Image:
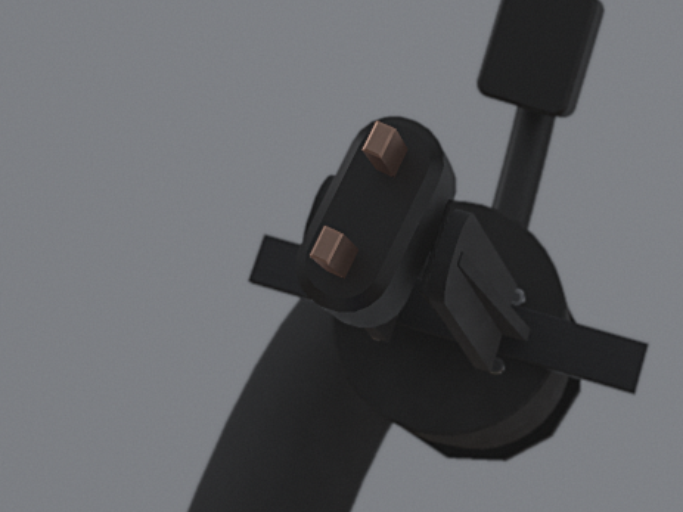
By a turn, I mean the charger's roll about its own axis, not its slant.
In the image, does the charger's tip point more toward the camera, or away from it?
toward
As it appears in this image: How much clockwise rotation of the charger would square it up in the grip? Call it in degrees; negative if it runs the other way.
-8
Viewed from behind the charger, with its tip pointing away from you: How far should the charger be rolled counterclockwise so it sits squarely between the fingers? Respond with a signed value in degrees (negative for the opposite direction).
-8
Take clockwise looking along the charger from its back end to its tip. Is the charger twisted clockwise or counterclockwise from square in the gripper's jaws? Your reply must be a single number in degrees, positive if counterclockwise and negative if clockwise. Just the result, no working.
8
